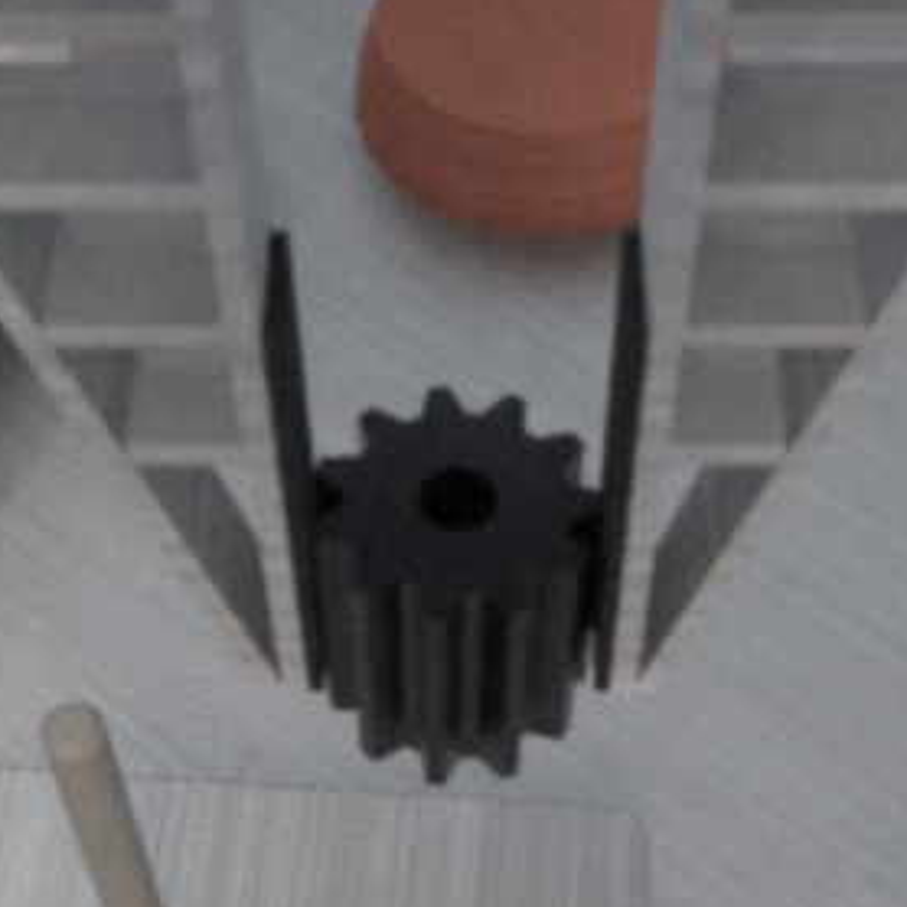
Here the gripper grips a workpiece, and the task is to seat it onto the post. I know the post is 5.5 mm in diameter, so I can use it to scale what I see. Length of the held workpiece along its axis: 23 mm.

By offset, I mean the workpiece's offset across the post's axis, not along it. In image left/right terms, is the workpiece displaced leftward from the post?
No
